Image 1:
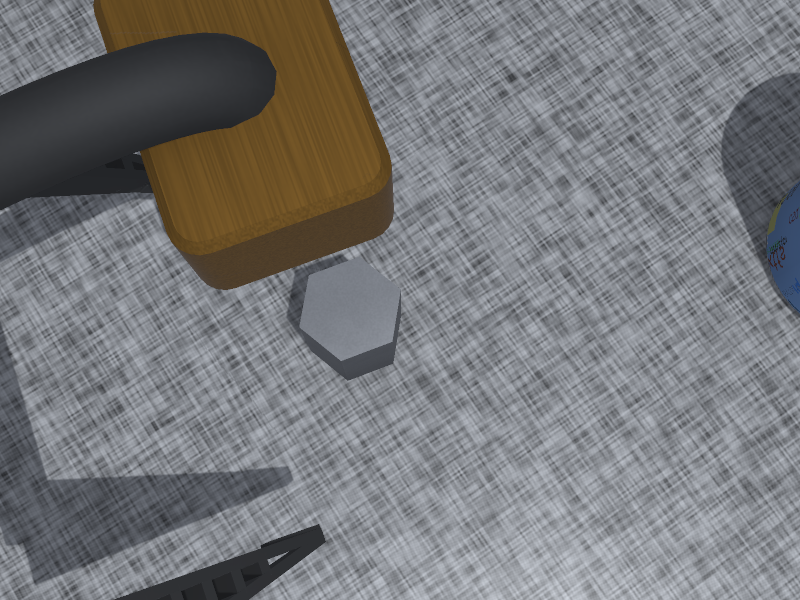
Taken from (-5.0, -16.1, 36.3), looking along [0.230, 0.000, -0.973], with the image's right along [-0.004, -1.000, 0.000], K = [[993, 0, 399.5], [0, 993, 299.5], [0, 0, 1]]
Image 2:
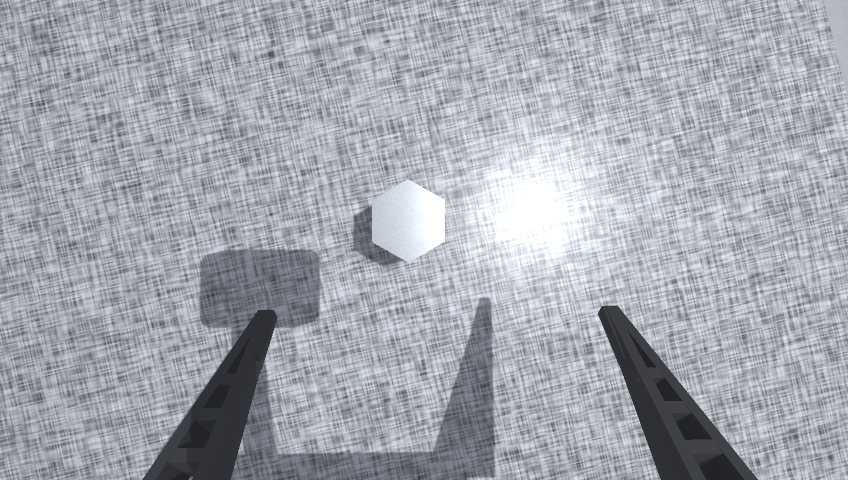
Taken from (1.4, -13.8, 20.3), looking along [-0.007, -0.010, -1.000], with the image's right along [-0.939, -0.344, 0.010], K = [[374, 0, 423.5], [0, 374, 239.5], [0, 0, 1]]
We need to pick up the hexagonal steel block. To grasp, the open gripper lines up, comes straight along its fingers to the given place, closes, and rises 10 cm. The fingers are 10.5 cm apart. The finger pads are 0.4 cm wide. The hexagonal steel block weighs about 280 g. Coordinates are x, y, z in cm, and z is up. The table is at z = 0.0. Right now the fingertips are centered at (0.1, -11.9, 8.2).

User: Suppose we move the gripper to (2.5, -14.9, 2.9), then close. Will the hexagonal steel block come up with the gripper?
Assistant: Yes

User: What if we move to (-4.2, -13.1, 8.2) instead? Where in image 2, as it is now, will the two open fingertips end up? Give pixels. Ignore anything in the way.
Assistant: (415, 325) and (735, 320)

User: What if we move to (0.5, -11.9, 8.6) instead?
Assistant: (259, 311) and (594, 307)
